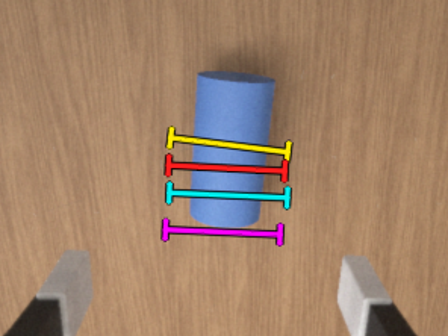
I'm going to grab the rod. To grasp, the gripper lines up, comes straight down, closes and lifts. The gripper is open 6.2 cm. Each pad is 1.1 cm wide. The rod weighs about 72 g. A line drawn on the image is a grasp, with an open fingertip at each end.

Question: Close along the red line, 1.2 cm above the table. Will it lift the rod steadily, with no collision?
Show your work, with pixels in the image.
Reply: Open fingertips: (168, 165) and (284, 171)
Way in: clear.
The fingers overlap it by 2.5 cm from their tips.
Width at the pads: 3.7 cm
Once gripped, the pads press on it head-on.
Weight: about 72 g
Center of mass: (230, 148), 1.3 cm horizontally from the middle of where it's gripped
The pads can hold that.
Answer: Yes
